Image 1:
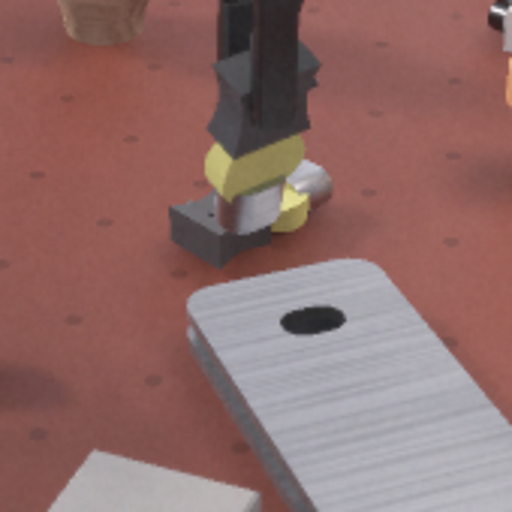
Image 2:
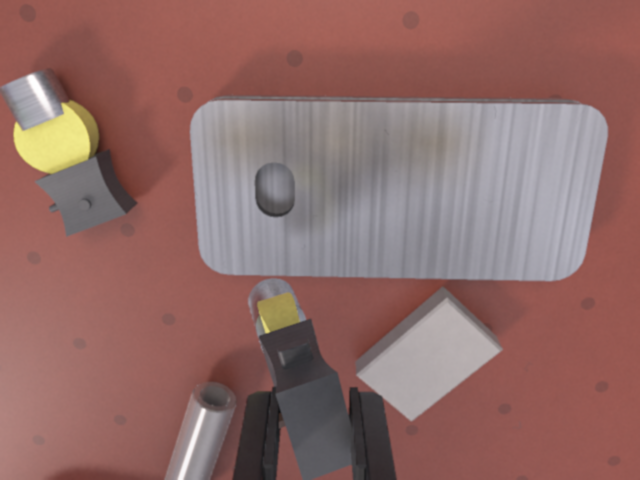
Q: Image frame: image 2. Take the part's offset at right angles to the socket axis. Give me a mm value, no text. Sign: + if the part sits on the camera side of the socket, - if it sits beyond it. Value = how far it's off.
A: -11.9

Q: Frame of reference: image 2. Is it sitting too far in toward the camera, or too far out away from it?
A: Too far out away from it

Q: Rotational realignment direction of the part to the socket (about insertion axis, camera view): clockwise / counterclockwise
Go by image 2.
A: clockwise

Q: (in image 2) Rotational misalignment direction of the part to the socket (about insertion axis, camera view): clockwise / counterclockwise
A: counterclockwise

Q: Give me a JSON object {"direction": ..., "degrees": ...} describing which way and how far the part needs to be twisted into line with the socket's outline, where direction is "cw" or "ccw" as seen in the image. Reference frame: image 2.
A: {"direction": "cw", "degrees": 13.0}

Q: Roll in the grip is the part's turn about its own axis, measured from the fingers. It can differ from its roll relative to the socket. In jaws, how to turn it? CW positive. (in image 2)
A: +13.0°

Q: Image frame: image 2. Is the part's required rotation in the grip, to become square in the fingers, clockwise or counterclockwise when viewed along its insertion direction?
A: Clockwise

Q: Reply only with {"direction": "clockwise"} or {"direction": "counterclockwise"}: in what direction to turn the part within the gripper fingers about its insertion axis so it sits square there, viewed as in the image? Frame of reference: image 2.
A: {"direction": "clockwise"}

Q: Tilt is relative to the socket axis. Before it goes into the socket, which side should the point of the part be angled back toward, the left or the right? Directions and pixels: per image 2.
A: It should be angled back toward the right.

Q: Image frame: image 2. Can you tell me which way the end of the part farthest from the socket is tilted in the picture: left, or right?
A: Right

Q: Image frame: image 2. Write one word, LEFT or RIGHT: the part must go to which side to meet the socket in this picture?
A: LEFT

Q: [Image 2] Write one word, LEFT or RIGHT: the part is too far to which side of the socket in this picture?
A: RIGHT

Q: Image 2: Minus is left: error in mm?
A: 5.6 mm
